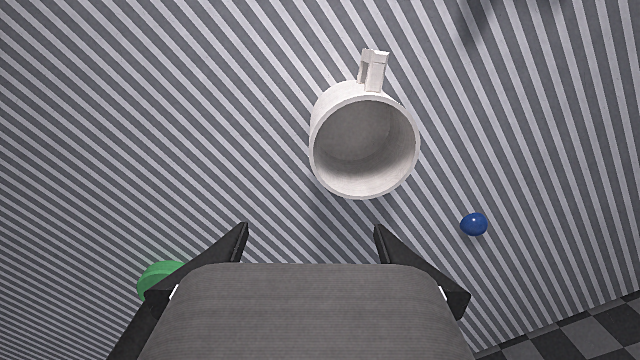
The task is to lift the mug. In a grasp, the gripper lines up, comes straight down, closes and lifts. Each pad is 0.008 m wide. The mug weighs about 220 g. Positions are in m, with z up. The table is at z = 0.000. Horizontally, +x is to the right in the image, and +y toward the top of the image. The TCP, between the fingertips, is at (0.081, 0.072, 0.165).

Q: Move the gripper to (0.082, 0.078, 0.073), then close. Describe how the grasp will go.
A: It's held firmly, and lifts cleanly.

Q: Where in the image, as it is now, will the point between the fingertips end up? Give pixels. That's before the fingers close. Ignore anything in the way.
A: (313, 149)

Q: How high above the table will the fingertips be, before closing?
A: 0.073 m
